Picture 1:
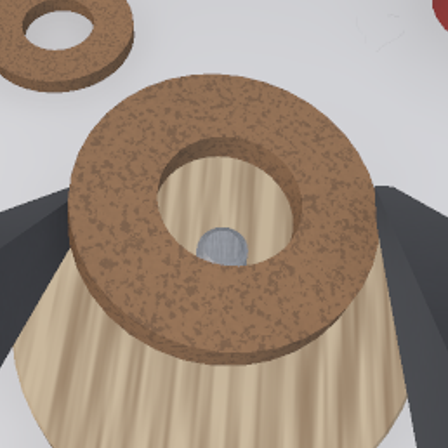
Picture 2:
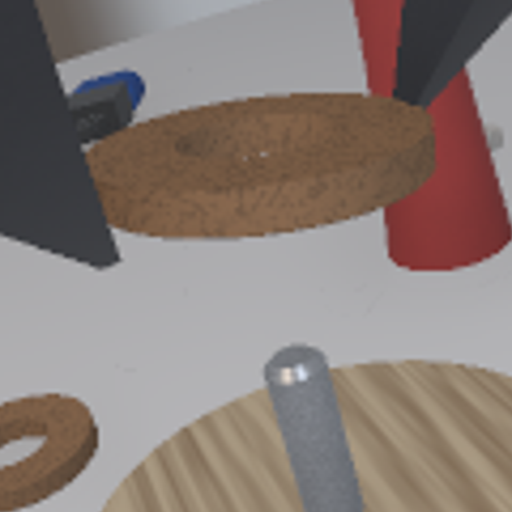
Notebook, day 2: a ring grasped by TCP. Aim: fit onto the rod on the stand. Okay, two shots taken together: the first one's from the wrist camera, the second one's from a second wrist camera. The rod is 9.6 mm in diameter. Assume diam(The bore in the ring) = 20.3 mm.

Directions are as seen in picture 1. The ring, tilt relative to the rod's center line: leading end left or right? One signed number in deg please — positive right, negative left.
-8

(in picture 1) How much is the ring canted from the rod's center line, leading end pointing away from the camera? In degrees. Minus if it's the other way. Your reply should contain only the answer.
0

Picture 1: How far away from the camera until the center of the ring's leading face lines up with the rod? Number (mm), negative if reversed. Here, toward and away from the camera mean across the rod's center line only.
+11

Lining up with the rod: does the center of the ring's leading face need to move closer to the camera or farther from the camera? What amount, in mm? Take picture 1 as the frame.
11 mm farther
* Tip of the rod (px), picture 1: (222, 246)
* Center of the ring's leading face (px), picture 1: (224, 216)
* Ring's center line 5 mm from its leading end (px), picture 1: (230, 200)
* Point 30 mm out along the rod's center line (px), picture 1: (229, 159)
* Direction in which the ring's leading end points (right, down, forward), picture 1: [-0.25, 0.56, 0.79]
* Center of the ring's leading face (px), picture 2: (261, 177)
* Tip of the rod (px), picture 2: (292, 356)
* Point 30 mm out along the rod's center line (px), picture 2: (239, 170)
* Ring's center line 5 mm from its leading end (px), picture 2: (256, 138)
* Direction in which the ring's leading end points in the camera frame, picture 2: [0.12, 0.92, 0.36]
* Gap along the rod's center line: 32 mm
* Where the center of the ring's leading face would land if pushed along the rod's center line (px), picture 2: (319, 388)
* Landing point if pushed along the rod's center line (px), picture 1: (218, 302)

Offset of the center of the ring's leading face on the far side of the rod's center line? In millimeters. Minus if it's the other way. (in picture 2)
-11

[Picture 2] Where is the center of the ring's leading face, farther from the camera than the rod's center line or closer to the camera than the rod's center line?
Closer
